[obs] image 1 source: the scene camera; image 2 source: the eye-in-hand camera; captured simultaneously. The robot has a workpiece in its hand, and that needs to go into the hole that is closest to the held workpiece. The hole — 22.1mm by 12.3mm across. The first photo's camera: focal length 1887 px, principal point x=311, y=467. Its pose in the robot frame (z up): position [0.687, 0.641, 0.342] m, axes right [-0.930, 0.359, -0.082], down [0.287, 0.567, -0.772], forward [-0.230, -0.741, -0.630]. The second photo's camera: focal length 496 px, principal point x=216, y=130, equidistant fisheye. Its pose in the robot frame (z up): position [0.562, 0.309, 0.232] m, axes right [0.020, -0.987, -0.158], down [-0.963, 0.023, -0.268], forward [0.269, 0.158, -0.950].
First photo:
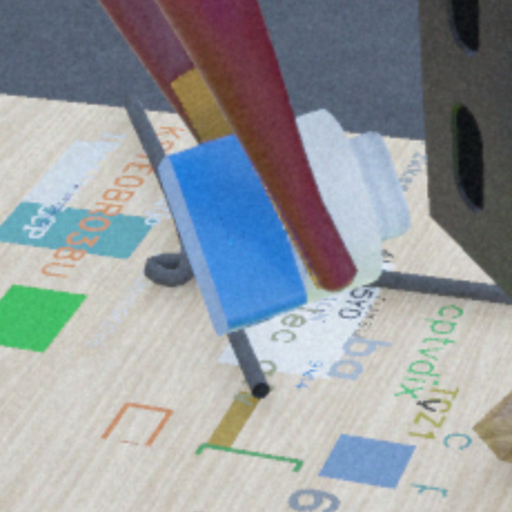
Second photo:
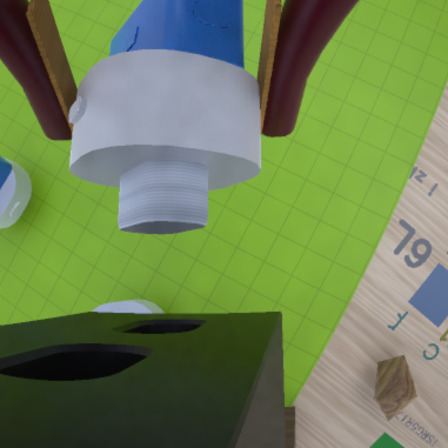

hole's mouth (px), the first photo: x=467, y=158
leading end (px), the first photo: x=390, y=182
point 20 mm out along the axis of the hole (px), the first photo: x=379, y=185
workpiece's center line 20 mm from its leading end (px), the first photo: x=299, y=212
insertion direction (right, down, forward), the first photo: [0.91, -0.32, 0.27]
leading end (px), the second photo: x=160, y=228
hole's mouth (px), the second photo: x=162, y=325
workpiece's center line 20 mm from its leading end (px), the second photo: x=164, y=122
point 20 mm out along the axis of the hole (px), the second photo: x=160, y=214
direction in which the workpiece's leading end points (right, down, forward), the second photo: [-0.01, 0.95, -0.31]
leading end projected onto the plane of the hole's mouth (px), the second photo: x=162, y=325
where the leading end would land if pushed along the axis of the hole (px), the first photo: x=467, y=158

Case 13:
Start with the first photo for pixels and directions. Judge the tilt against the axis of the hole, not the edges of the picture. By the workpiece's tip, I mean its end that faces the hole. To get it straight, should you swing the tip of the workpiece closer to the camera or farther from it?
farther

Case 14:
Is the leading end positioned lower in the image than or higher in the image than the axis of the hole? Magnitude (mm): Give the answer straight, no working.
0.0 mm

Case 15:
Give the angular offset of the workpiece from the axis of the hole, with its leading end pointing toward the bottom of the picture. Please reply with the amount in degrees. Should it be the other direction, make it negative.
-1.1

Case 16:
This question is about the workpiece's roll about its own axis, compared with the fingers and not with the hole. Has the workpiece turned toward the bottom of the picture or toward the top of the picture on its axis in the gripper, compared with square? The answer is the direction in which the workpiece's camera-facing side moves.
up

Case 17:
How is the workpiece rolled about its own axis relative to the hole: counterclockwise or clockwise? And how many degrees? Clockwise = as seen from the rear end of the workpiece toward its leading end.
39.0° counterclockwise

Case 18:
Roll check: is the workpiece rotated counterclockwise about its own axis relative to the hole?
yes
